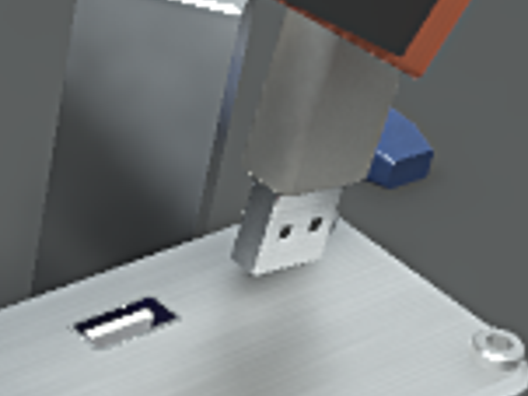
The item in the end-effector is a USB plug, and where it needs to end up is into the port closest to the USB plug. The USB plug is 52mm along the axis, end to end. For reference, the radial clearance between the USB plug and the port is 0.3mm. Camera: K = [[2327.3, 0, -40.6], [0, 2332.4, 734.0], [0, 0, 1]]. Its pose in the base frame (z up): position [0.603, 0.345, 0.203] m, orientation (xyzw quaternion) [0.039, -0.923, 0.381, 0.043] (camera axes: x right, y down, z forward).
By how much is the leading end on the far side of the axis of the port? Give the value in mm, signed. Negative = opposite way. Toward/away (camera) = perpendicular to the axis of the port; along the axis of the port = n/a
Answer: 18.5
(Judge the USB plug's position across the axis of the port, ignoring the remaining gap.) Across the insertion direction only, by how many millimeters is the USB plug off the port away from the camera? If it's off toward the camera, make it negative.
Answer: +18.5 mm
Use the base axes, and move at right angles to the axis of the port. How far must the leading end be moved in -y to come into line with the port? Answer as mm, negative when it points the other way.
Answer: -15.8
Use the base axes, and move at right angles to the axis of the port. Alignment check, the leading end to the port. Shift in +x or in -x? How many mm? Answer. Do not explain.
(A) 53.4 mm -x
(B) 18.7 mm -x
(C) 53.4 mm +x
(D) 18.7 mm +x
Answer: D
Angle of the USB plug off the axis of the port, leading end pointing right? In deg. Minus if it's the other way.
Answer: -4
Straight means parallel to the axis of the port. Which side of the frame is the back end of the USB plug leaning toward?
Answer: Right
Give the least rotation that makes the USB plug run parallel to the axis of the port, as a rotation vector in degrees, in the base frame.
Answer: [-4, 5, 0]
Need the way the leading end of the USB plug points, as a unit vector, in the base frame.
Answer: [0.08, 0.07, -0.99]
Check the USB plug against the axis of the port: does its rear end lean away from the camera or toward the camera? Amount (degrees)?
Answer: 5 degrees away
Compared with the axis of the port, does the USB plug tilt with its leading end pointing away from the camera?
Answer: no
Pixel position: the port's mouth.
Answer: (125, 321)
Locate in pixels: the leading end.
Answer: (274, 259)
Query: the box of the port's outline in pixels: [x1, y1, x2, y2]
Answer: [71, 296, 178, 348]
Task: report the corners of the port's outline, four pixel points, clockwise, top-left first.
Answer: (71, 325), (151, 296), (178, 318), (98, 348)
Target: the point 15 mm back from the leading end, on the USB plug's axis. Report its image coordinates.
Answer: (310, 150)
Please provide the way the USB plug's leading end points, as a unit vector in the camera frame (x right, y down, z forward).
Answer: [-0.20, 0.74, 0.65]
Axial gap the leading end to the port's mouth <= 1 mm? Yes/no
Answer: yes
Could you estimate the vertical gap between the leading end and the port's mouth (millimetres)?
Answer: 0.8
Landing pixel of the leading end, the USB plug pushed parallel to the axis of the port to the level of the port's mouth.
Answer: (273, 264)
